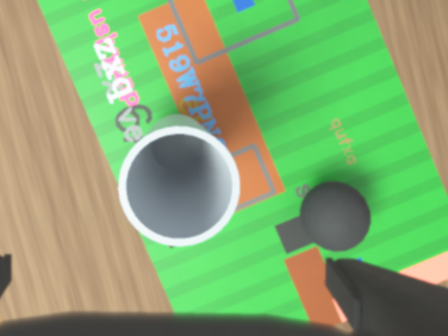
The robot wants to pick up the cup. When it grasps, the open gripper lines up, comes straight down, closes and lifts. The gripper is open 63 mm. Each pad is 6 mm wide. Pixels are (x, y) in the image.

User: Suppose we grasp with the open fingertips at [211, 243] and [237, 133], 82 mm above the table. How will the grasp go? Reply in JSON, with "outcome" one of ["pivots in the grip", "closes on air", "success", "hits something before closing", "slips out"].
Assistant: {"outcome": "slips out"}
